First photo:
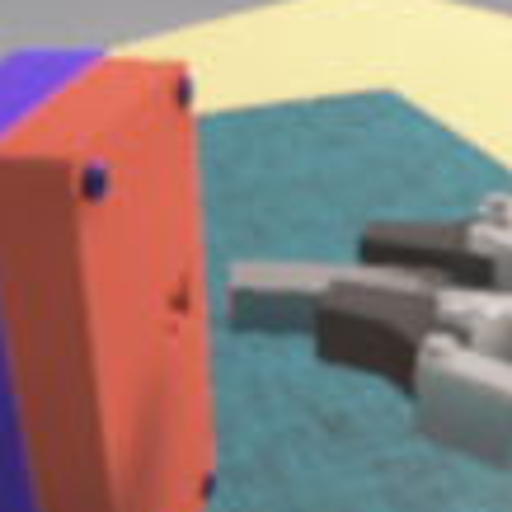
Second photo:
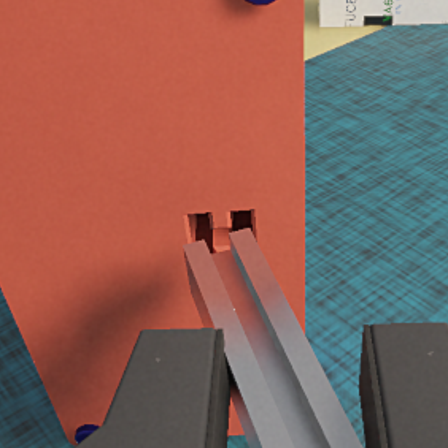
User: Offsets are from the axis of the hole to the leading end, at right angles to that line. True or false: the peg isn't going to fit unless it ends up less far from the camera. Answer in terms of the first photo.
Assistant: False

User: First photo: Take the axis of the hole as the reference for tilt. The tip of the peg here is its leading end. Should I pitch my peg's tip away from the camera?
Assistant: Yes.

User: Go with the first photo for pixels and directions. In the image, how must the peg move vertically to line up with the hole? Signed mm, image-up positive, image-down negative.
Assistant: -4 mm

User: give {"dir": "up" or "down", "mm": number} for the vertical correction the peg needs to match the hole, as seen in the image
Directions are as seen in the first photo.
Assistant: {"dir": "down", "mm": 4}

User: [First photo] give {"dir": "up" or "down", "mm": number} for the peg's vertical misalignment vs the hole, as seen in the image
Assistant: {"dir": "up", "mm": 4}

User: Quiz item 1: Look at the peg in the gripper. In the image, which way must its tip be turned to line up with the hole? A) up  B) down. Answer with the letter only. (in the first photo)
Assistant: A
